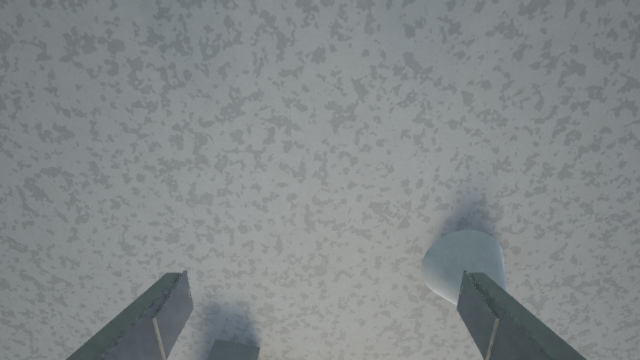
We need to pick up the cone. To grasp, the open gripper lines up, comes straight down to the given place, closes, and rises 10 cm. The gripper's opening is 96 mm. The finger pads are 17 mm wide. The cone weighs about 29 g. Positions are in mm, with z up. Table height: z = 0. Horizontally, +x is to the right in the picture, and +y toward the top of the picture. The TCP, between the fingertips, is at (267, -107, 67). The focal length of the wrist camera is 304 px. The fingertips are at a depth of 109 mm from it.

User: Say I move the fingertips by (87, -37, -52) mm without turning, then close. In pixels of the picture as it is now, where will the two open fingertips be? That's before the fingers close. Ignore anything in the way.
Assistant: (393, 280) and (566, 280)

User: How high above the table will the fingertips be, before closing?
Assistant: 15 mm

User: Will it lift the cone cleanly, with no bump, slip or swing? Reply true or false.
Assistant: true

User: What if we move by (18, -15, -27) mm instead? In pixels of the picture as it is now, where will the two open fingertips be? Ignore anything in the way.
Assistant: (257, 276) and (468, 276)

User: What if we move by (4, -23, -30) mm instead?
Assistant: (232, 285) and (434, 285)

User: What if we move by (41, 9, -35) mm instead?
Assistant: (308, 220) and (521, 220)

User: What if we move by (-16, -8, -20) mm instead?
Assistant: (175, 274) and (399, 274)
